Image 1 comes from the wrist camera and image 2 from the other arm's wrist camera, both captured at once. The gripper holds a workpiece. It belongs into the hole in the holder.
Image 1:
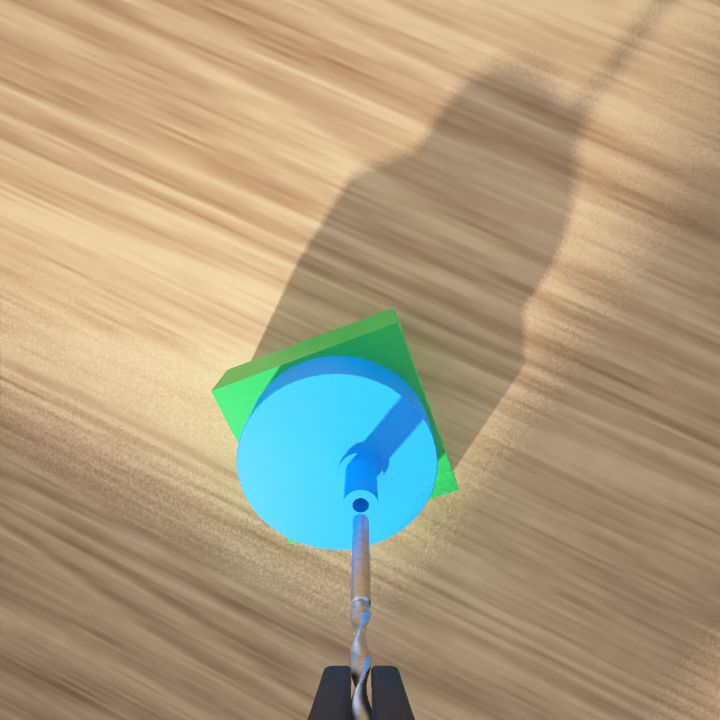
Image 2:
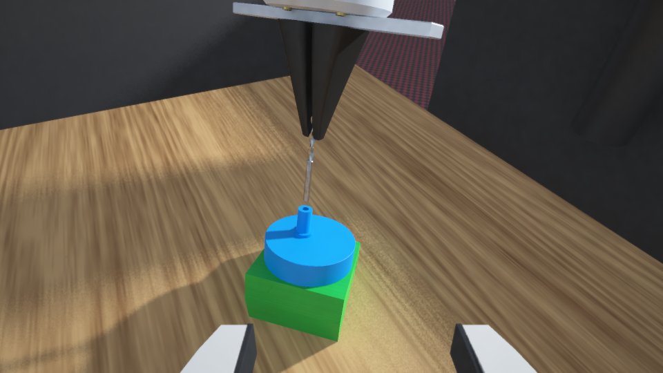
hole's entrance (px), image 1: (360, 505)
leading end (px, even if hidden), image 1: (360, 519)
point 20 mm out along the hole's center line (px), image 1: (360, 555)
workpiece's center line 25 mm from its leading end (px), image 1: (360, 592)
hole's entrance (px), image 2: (305, 208)
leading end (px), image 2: (306, 200)
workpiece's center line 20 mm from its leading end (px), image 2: (308, 172)
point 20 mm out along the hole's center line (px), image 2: (308, 182)
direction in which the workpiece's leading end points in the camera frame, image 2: [-0.12, 0.90, 0.42]
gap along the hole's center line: 7 mm
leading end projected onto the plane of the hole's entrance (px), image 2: (305, 208)
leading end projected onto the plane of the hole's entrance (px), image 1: (360, 504)
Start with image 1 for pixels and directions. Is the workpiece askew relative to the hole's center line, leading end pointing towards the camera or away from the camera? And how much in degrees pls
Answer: 0°
